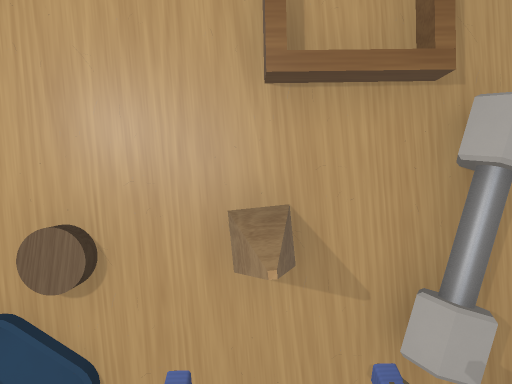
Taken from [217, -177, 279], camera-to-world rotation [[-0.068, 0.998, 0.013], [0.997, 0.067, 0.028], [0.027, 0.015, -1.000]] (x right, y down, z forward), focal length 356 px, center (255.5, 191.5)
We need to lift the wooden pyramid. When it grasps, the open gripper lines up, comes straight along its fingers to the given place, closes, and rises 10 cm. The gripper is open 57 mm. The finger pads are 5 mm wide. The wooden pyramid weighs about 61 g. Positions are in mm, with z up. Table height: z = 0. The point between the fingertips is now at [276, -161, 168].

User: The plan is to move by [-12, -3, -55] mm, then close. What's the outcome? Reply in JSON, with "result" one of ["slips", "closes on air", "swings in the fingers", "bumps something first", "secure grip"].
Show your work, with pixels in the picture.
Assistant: Open fingertips: [205, 289] and [326, 285]
Their height above the table: 113 mm
Way in: clear.
Between the pads: nothing. They close 2 mm to the side of it.
Answer: {"result": "closes on air"}

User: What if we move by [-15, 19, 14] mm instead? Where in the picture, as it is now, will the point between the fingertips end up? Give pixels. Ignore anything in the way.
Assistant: [358, 351]
